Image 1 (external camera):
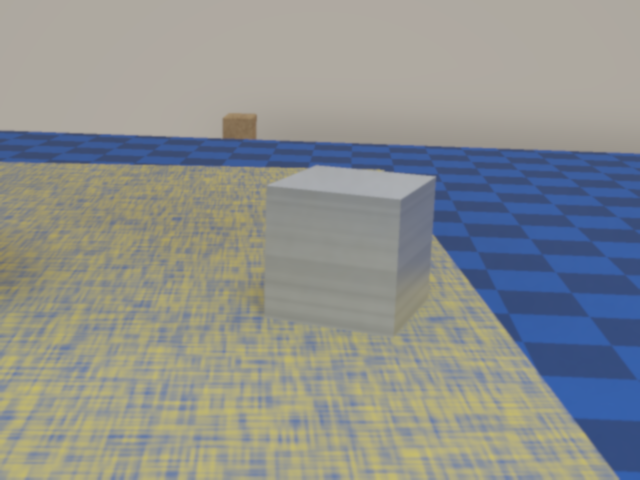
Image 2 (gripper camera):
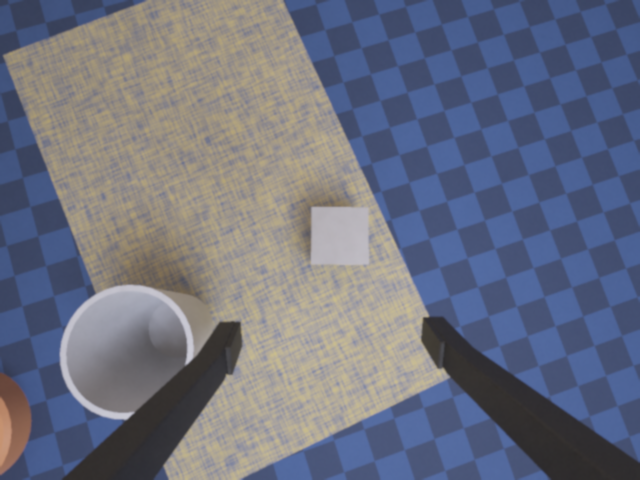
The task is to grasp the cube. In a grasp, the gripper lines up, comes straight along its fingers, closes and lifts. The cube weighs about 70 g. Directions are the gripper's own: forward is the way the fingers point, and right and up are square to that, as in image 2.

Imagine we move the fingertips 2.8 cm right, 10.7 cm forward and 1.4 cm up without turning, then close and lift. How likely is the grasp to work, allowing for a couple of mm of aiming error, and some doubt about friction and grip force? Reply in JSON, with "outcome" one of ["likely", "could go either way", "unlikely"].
{"outcome": "likely"}
